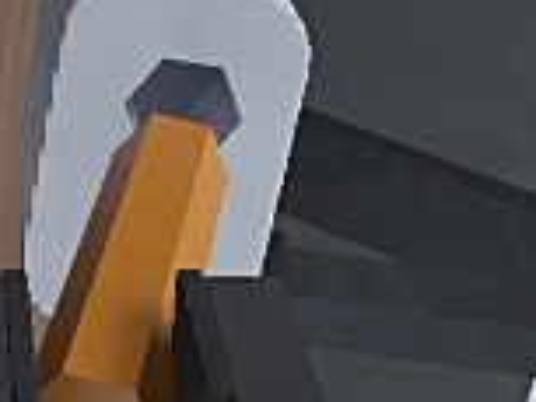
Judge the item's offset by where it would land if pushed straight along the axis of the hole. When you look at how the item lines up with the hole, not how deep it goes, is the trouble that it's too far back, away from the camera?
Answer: Yes
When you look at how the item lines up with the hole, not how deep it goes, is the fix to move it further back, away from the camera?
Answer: No
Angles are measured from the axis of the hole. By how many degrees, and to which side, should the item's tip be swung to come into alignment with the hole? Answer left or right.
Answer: 14 degrees, left
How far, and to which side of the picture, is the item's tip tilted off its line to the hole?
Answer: 14° to the right
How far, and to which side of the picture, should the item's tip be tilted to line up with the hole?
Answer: 14° to the left
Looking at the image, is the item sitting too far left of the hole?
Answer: Yes
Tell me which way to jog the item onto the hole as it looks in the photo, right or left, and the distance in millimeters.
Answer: Right, 2 millimeters
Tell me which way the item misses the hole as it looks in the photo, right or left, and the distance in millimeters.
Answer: Left, 2 millimeters
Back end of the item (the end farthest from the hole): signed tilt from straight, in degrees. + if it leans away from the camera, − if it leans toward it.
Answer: 6°
